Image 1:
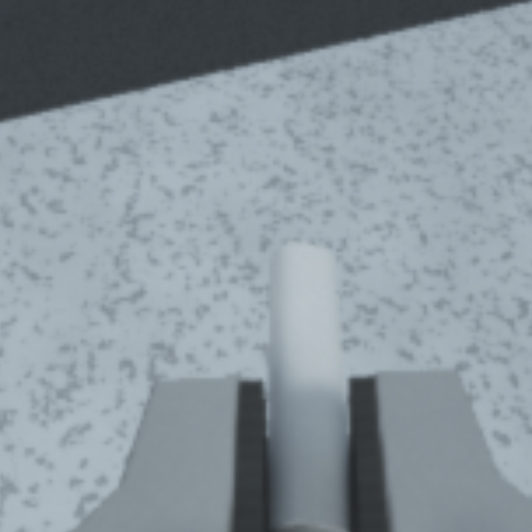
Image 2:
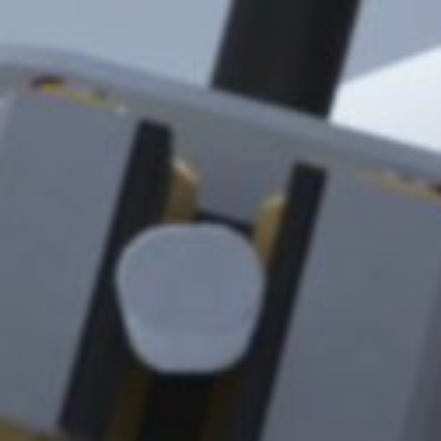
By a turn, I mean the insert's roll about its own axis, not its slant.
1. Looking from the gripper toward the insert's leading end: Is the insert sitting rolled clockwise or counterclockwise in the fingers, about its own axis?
clockwise

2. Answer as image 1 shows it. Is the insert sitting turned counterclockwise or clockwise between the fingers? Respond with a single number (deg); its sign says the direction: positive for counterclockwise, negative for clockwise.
-19
